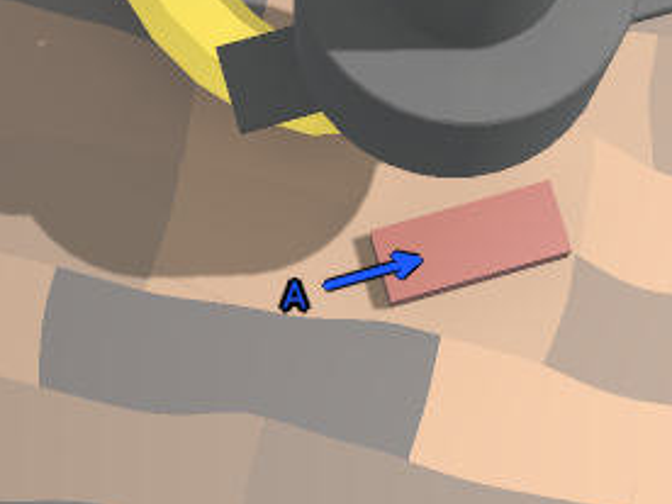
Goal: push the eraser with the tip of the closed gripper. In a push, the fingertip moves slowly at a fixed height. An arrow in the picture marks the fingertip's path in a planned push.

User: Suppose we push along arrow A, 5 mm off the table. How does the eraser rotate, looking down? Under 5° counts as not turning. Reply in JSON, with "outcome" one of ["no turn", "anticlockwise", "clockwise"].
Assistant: {"outcome": "no turn"}
